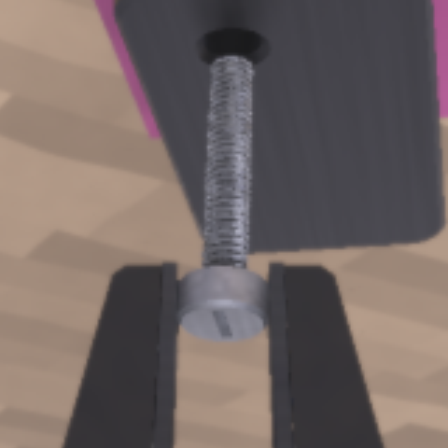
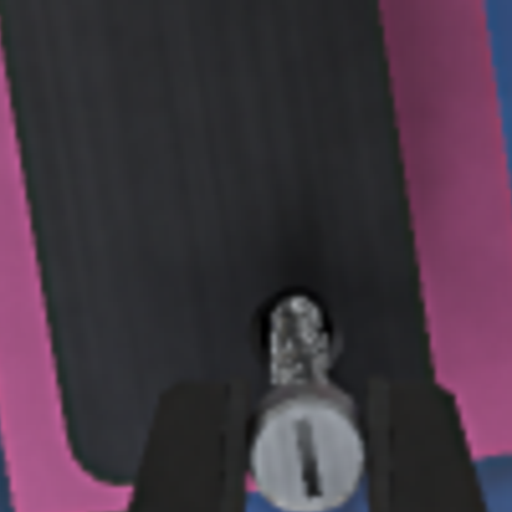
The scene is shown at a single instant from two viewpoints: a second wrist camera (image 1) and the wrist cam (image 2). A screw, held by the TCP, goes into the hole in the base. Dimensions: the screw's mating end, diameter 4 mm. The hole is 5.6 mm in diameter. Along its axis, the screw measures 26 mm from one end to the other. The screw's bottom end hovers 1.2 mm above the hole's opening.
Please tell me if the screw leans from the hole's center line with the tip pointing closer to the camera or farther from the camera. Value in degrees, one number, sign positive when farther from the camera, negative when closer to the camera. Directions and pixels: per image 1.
3
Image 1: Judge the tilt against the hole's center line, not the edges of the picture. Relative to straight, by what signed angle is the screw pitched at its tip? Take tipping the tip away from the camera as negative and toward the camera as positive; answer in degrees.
-3°
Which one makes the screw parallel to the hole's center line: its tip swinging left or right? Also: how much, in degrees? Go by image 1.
left, 2°
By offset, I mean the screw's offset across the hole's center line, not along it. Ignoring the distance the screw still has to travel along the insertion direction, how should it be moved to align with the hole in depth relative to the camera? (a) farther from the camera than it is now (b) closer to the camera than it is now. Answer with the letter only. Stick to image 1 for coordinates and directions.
b
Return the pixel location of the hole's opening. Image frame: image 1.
[232, 48]
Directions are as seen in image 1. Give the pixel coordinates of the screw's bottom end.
[232, 66]
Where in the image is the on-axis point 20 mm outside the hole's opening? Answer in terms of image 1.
[233, 250]
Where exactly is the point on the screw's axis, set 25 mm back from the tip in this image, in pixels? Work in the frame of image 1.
[222, 318]
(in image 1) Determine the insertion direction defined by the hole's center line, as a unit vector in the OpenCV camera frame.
[0.00, -0.81, 0.59]
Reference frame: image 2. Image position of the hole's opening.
[296, 334]
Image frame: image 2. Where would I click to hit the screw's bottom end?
[296, 321]
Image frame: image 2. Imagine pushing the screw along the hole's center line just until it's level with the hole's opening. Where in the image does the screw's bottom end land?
[296, 317]
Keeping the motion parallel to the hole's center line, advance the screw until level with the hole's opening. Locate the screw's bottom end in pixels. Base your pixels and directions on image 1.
[232, 56]
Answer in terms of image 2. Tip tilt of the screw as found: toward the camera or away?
As found, the tip is tilted 3° toward the camera.
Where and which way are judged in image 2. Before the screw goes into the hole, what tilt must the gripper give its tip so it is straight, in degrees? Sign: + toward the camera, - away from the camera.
-3°
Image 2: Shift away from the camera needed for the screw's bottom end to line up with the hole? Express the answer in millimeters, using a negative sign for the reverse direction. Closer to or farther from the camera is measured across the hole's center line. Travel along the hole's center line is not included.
1.3
